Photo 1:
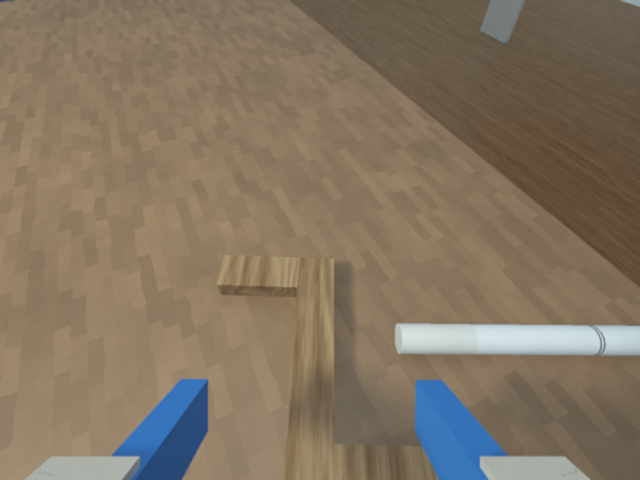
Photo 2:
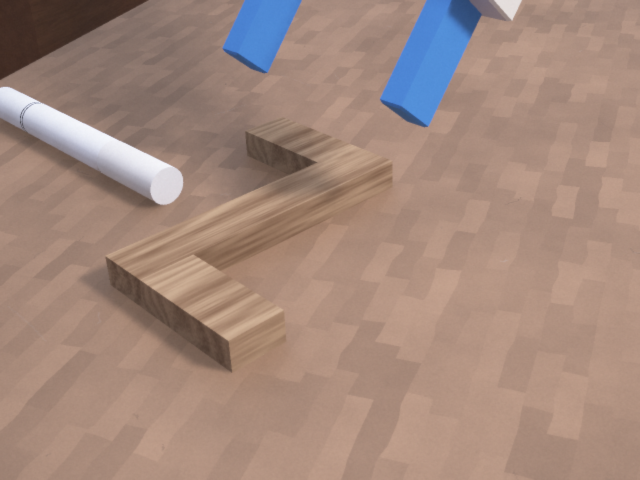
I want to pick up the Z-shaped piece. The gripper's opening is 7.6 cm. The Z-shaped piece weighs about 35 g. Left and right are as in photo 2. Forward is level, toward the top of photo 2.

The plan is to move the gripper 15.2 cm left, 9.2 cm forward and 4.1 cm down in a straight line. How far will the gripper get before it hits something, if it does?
About 15.6 cm
